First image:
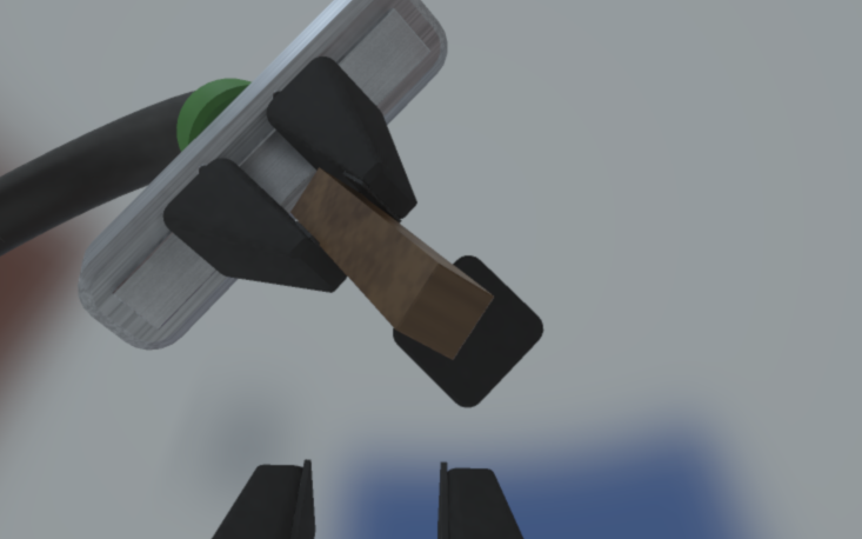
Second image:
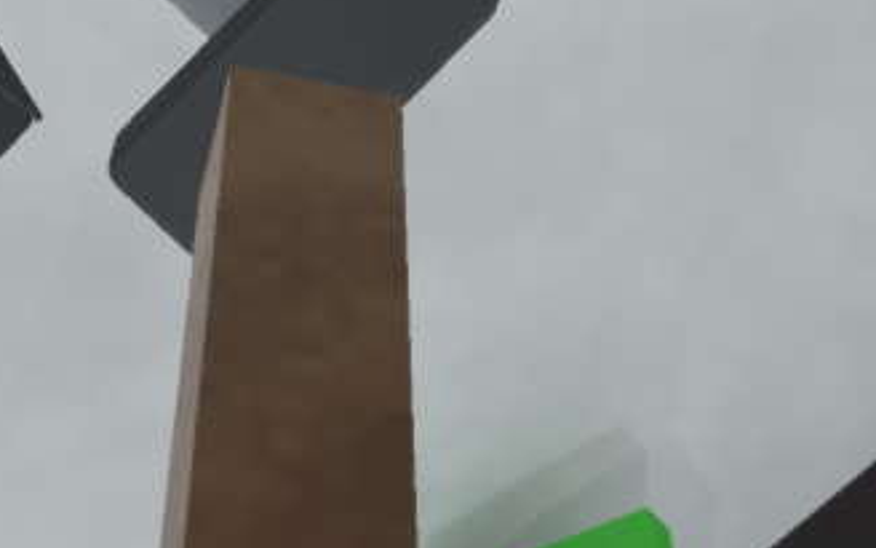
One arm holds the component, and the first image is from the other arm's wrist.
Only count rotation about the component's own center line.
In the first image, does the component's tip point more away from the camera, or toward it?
toward

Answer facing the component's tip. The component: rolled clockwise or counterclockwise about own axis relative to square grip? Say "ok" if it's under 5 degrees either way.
counterclockwise
